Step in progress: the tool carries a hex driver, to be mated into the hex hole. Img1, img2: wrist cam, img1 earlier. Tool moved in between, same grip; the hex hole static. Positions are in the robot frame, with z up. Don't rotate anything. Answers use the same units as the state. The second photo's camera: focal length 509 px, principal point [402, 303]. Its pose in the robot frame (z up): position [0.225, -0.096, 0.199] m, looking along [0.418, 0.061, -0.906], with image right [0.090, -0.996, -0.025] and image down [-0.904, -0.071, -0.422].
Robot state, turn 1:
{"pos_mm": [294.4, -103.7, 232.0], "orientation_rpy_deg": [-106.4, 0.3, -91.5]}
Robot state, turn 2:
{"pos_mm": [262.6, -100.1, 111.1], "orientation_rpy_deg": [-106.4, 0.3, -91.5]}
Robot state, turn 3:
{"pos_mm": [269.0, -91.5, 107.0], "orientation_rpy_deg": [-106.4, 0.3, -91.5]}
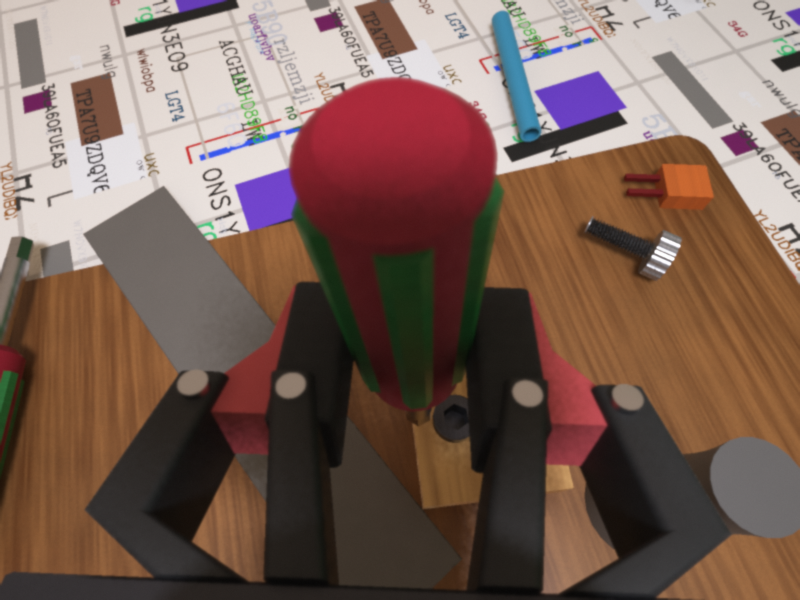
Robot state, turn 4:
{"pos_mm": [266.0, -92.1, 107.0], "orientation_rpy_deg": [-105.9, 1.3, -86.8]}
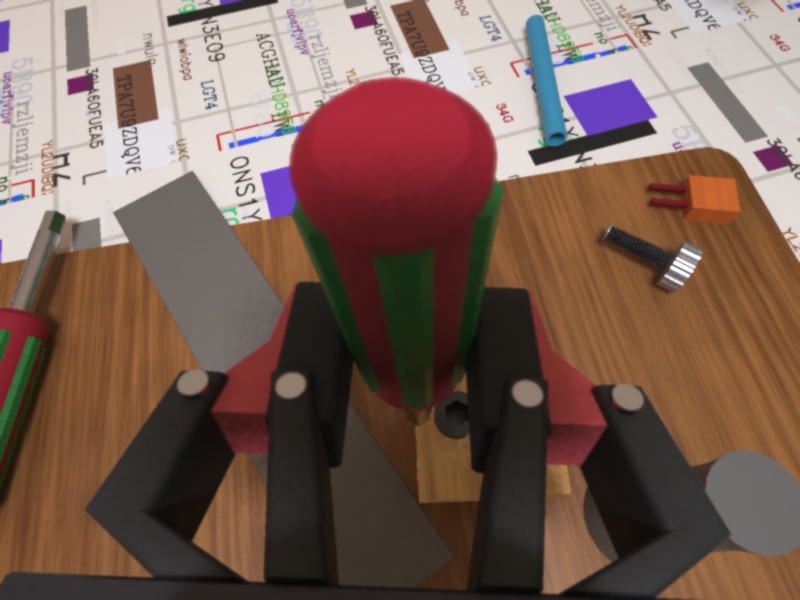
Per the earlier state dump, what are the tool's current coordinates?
[266.0, -92.1, 107.0]

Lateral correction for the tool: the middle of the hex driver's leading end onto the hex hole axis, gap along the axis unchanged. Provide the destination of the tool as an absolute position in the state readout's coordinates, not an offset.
[268.6, -104.5, 107.0]

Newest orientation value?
[-105.9, 1.3, -86.8]

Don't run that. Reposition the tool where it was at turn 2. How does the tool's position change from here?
[-3.4, -8.0, 4.1]
